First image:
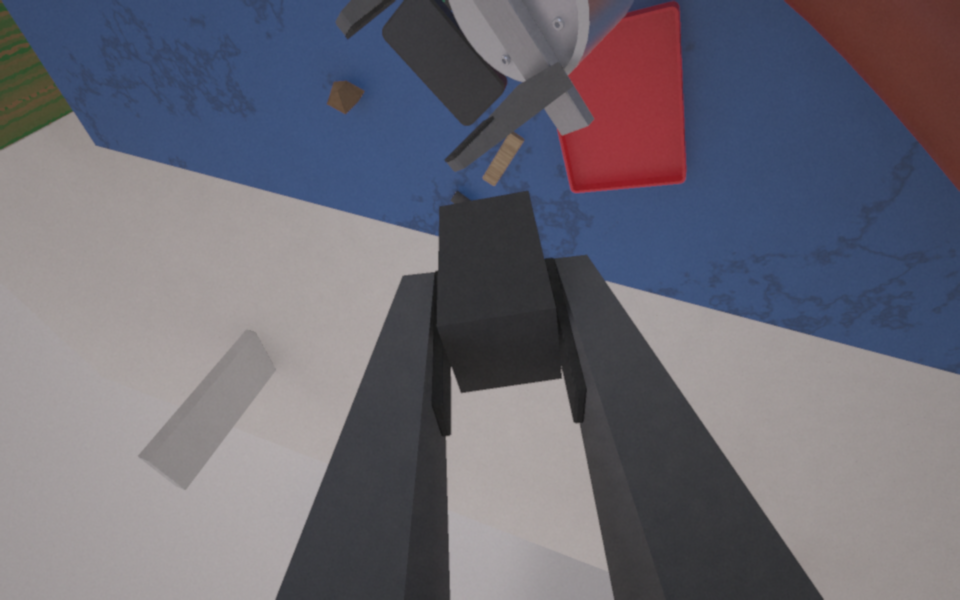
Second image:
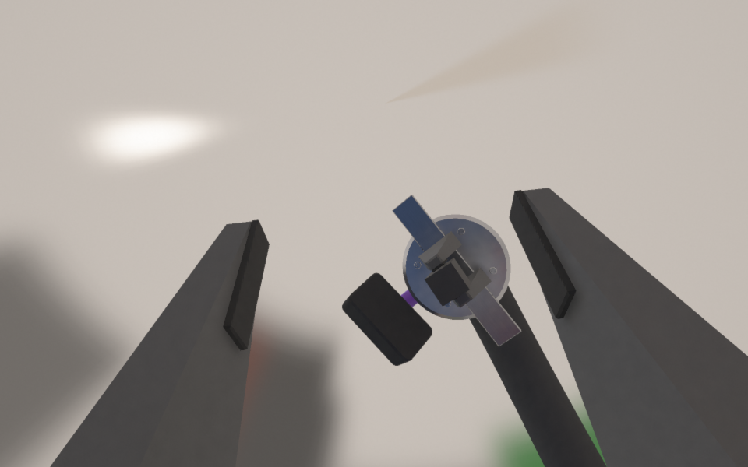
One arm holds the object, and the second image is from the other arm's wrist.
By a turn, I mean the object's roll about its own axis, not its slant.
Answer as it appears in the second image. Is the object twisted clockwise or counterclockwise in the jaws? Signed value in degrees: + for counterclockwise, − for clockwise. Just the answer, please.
-4

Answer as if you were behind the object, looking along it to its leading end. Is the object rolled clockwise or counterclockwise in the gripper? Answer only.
Counterclockwise

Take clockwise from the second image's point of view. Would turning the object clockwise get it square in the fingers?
No

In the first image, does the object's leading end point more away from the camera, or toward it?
Away
